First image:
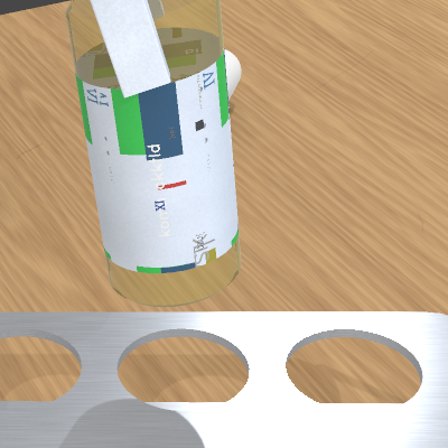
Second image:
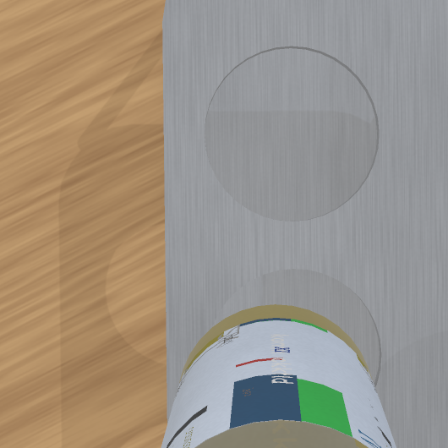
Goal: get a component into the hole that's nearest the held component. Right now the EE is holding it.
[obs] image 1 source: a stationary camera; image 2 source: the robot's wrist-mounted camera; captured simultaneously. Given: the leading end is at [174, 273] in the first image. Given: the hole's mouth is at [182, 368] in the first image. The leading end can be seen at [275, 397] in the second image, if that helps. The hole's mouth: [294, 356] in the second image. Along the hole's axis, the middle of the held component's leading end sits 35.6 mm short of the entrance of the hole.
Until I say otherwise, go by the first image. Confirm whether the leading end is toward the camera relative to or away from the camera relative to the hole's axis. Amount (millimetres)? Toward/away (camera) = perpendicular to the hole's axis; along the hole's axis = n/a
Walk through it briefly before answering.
Leading end at [174, 273], hole at [182, 368]
Gap along the axis ≈ 35.6 mm
Pushed straight in, it lands at [172, 356]
Its miss has a component of 11.6 px away from the camera
Scale that way ≈ 1.74 px/mm
Offset = 11.6 / 1.74 = 6.7 mm
Answer: away, 6.7 mm

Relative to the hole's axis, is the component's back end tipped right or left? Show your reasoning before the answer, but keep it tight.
Leading end at [174, 273]
50 mm back along its center line: [158, 137]
If it were straight, that would be at [179, 138]
The difference has a component of 21.3 px left
At about 3.23 px/mm, that's 21.3 / 3.23 = 6.6 mm
Its back end leans asin(6.6 / 50) = 8° that way, so its leading end points right
Answer: left

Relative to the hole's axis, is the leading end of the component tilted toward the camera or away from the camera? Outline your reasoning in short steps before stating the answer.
If it were straight, the component would be seen about 56° from end-on
It's seen about 58° from end-on
Its back end leans 58 - 56 = 2° away from the camera, so its leading end points toward the camera
Answer: toward
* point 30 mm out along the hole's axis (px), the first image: [185, 298]
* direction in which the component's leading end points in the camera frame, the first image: [0.18, 0.77, 0.61]
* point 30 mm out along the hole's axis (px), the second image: [303, 376]
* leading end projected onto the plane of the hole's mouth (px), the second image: [269, 370]

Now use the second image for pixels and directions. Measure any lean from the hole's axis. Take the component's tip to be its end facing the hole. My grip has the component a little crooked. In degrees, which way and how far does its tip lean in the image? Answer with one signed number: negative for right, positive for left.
-2°
